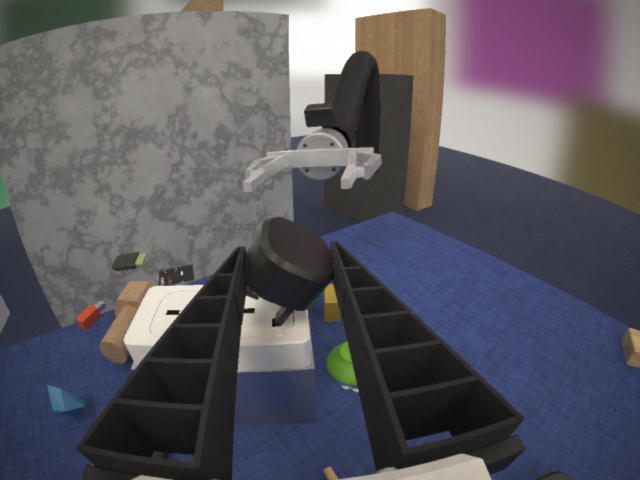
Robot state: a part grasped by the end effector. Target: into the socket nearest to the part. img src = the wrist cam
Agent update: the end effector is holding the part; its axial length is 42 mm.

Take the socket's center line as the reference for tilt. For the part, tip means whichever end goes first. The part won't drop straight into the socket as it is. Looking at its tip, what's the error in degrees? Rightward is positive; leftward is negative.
-30°
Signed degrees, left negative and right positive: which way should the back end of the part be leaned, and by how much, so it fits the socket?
-30°
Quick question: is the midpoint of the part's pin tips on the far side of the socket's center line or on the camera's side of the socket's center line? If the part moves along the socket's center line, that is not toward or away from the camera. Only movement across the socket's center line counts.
camera's side
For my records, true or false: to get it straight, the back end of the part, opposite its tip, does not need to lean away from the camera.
False
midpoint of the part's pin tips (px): (263, 300)
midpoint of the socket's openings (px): (260, 310)
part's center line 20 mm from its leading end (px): (279, 276)
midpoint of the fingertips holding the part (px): (288, 258)
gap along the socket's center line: 9.6 mm
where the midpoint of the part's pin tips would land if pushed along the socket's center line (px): (265, 313)
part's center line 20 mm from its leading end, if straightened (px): (259, 270)
